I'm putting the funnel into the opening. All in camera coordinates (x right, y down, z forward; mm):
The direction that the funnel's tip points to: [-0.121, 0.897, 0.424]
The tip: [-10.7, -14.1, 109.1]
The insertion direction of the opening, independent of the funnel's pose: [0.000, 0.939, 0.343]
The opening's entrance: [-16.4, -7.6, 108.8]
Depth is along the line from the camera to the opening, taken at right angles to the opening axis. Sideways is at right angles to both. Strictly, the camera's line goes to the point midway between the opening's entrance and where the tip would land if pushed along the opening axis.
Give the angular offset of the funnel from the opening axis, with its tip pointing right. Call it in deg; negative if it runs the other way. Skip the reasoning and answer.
-6.3
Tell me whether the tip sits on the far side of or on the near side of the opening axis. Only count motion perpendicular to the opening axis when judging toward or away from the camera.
far side
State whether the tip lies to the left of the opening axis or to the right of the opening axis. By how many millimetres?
6.0 mm right
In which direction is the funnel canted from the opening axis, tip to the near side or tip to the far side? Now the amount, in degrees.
6.1° to the far side
